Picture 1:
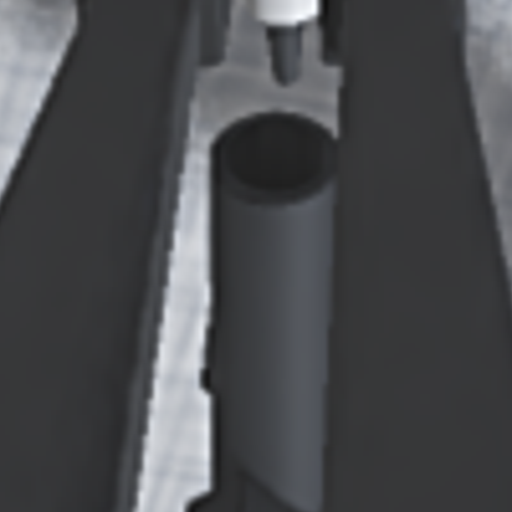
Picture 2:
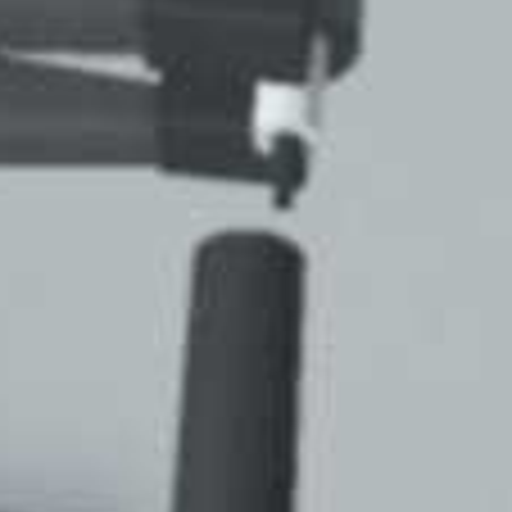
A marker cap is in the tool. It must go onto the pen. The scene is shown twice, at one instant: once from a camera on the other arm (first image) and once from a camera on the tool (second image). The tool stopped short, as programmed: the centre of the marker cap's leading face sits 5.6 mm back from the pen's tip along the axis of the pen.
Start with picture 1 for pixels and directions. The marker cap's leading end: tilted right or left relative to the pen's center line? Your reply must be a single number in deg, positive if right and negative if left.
2.1

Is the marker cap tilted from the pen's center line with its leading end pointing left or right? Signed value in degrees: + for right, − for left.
2.1

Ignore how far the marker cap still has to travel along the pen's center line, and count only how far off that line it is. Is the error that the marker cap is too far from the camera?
No

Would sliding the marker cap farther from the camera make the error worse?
No
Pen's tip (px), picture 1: (286, 77)
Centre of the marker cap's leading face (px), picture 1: (275, 154)
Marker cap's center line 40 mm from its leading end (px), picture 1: (271, 487)
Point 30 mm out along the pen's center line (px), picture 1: (294, 344)
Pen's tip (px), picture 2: (282, 205)
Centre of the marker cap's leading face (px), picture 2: (249, 257)
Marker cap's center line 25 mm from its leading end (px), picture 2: (234, 499)
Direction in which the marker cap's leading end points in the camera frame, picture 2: [0.03, -0.86, 0.50]
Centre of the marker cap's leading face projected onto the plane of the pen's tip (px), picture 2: (253, 209)
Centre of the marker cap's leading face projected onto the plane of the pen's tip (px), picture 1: (273, 100)
